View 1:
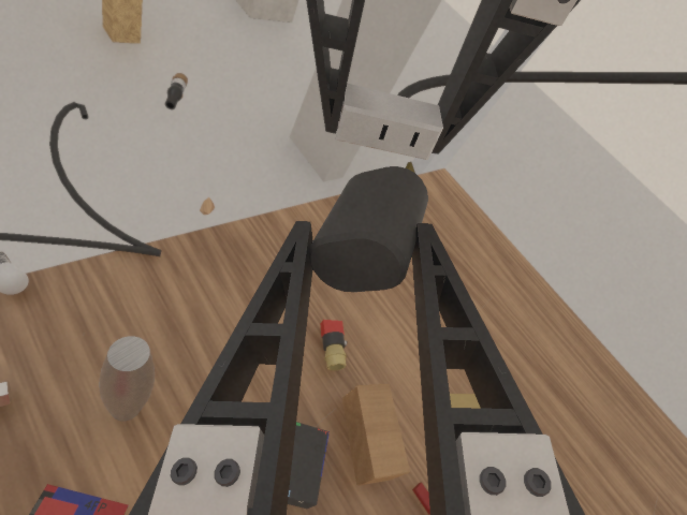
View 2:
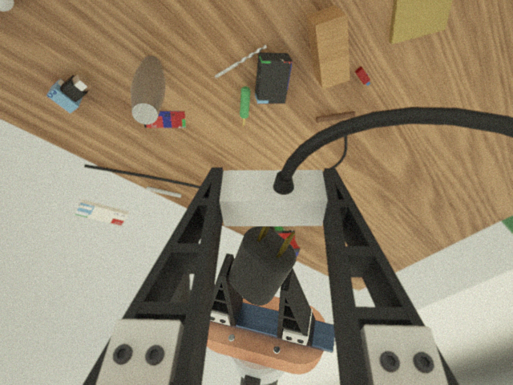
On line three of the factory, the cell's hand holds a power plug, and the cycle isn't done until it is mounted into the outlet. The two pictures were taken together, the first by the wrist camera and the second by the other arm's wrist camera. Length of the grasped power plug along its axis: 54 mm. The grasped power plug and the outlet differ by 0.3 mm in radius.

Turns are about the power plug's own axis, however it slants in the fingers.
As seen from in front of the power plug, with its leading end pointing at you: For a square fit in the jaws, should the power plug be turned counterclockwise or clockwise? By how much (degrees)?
22.9° counterclockwise

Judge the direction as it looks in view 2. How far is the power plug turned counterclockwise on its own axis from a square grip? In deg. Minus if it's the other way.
-22.9

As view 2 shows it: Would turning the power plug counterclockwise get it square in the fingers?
yes
